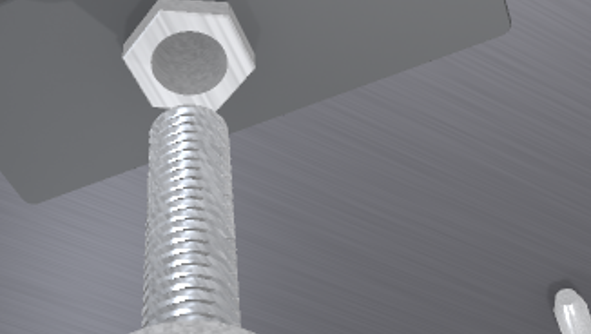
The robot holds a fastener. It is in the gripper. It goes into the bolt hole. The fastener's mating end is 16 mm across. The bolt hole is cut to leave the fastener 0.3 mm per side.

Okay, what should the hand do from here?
It's lined up and straight, so guide it straight in.
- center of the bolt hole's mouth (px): (189, 64)
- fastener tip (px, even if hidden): (189, 134)
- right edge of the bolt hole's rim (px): (227, 64)
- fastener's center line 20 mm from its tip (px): (190, 204)
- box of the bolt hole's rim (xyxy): [150, 31, 227, 95]
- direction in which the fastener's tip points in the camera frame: [-0.01, -0.66, 0.75]
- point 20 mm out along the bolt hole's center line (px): (189, 121)
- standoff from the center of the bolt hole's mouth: 24.2 mm
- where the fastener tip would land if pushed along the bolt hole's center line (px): (189, 64)
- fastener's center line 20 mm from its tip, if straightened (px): (189, 204)
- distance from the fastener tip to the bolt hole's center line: 0.0 mm
